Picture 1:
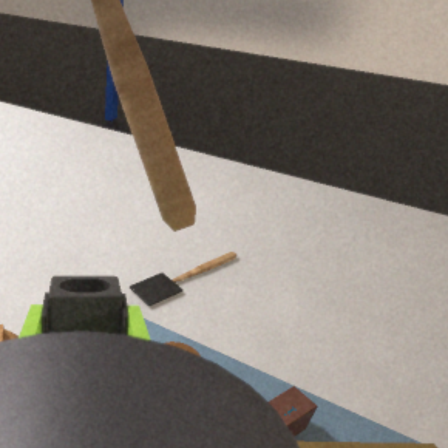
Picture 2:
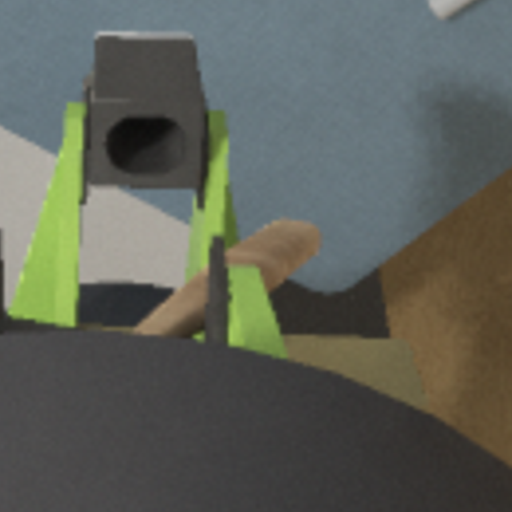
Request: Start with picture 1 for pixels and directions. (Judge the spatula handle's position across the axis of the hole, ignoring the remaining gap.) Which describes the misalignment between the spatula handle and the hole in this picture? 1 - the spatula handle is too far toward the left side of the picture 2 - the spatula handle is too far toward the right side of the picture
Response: 2
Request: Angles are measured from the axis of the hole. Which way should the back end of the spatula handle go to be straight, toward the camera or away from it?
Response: Toward the camera, by 15°.
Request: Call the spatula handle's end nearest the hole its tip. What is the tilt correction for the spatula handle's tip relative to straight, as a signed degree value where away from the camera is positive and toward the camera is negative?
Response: +15°
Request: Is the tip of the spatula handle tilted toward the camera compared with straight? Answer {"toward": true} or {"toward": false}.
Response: {"toward": true}
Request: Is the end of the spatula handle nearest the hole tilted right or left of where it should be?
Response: right
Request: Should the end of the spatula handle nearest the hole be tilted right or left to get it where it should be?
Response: left
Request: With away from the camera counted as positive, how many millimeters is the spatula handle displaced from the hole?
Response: -4.5 mm
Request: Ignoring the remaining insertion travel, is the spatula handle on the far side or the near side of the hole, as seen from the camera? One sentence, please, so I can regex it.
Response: It is on the near side.
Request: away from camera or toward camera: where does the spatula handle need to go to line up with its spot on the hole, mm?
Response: away from camera, 4.5 mm
